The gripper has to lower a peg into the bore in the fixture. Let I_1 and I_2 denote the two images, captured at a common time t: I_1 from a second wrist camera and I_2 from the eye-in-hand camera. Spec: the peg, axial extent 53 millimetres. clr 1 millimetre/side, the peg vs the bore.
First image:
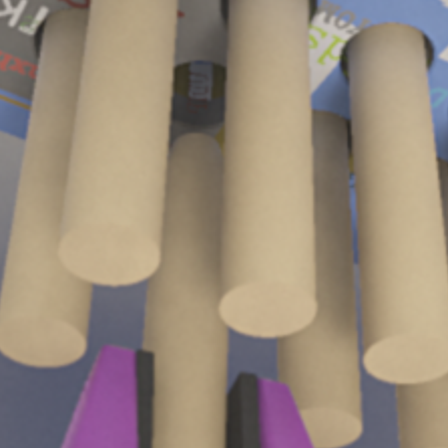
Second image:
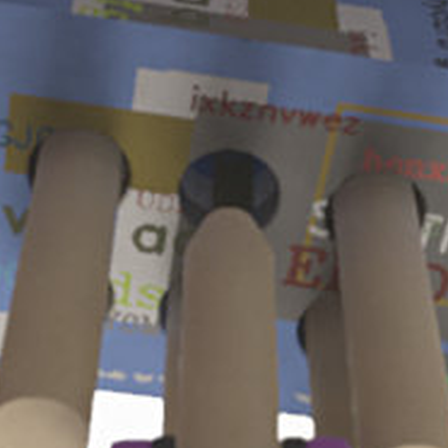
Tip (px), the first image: [195, 149]
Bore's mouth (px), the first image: [200, 96]
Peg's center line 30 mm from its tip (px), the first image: [183, 386]
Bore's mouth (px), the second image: [228, 195]
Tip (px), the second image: [228, 231]
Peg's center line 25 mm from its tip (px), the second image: [228, 406]
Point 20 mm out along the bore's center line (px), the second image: [228, 320]
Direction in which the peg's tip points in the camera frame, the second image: [0.00, -0.62, 0.78]
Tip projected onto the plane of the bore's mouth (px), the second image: [228, 188]
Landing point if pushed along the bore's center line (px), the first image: [198, 100]
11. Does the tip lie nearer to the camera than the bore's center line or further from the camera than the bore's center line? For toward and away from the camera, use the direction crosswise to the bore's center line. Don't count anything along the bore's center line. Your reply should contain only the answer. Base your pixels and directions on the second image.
Nearer
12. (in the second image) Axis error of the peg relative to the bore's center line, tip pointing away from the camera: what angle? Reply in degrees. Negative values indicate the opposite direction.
0.1
